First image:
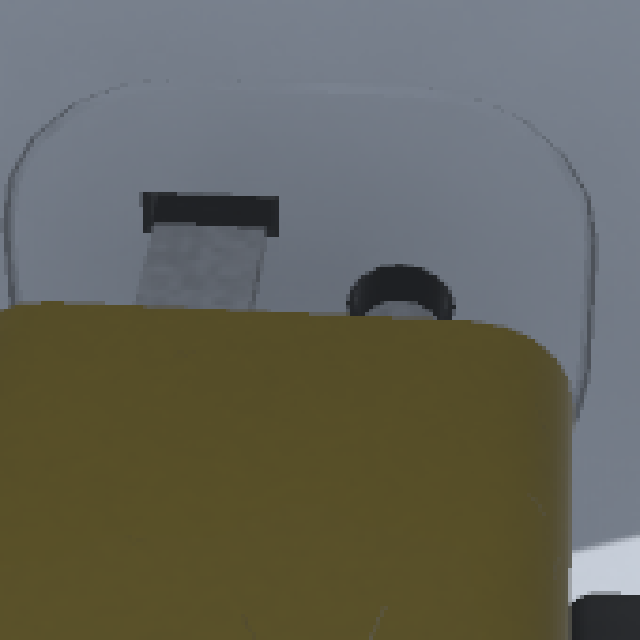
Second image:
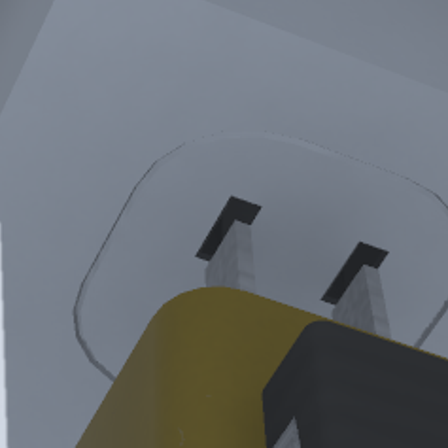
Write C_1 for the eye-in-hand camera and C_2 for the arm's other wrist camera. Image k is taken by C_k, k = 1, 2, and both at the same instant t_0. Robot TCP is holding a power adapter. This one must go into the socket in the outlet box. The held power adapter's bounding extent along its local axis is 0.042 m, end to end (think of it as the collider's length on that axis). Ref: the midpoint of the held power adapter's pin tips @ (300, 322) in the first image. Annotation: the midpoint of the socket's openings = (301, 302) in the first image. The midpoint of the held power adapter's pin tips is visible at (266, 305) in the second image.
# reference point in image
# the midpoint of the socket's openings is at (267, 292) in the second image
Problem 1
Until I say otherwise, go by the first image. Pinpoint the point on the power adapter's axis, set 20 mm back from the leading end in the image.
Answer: (259, 583)
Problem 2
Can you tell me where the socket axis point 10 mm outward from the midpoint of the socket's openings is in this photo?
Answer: (283, 425)
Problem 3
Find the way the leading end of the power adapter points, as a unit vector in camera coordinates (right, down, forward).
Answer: [0.02, -0.46, 0.89]
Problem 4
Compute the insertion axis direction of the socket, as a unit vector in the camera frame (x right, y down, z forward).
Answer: [0.01, -0.48, 0.88]
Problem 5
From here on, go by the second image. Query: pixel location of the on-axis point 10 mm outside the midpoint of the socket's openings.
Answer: (272, 375)
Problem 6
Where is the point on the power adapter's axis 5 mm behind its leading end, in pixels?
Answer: (270, 346)
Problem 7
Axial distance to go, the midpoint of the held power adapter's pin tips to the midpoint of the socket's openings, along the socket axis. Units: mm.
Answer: 1.6 mm
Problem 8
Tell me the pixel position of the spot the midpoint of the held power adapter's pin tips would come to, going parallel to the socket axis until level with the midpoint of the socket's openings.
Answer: (265, 293)
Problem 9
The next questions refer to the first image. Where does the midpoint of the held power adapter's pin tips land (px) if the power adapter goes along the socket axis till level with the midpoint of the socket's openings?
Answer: (303, 303)
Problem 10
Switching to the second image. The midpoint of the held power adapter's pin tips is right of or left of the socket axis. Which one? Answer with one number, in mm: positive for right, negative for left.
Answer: -0.2
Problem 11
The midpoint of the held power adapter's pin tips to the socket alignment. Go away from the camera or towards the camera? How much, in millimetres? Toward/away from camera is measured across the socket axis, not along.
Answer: towards, 0.1 mm
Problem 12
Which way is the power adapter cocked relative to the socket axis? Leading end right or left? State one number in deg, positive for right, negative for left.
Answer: -1
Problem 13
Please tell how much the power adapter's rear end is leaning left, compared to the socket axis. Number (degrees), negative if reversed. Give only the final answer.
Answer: -1
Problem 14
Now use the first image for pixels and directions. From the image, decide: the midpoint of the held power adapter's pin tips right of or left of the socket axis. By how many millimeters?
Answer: right, 0.1 mm
